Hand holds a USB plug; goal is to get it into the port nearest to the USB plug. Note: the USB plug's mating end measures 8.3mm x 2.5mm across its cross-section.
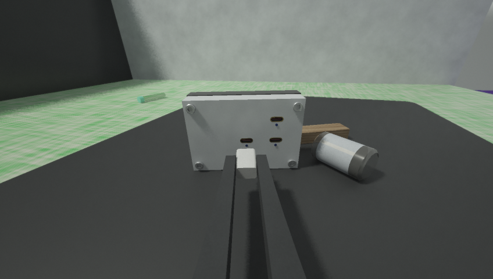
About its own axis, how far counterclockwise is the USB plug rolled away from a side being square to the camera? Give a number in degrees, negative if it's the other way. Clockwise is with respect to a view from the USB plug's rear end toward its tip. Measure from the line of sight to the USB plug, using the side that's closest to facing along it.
0
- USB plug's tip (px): (245, 148)
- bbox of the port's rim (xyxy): [241, 138, 252, 142]
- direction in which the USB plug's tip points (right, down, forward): [-0.02, -0.44, 0.90]
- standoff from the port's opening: 0.012 m
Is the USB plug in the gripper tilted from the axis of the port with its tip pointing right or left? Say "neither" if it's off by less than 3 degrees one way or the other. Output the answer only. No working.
neither
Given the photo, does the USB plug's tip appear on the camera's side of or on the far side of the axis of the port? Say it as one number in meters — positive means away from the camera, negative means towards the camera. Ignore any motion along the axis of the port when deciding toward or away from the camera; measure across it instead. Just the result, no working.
0.001
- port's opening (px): (246, 140)
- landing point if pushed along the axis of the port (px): (245, 141)
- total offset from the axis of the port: 0.001 m
